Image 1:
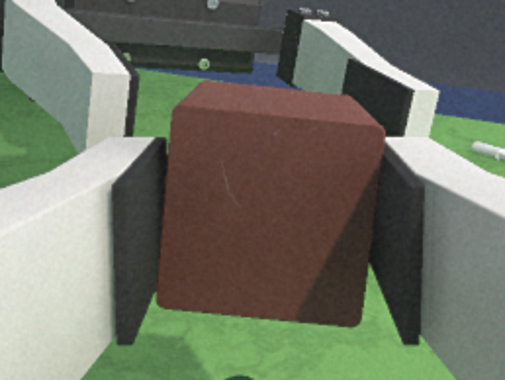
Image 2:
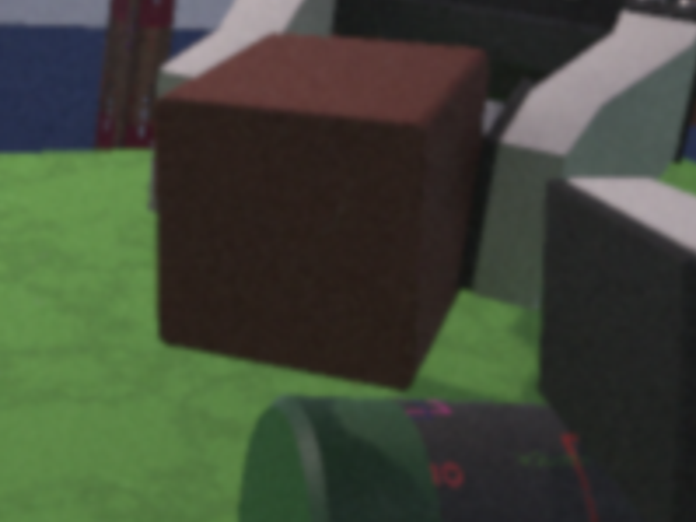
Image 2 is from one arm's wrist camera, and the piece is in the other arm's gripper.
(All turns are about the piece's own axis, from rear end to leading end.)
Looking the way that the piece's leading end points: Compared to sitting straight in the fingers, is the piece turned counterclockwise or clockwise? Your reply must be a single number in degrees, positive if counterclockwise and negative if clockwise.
-6
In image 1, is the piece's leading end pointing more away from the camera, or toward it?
Away
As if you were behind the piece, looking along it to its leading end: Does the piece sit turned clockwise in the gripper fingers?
Yes
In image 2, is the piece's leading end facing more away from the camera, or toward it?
Toward
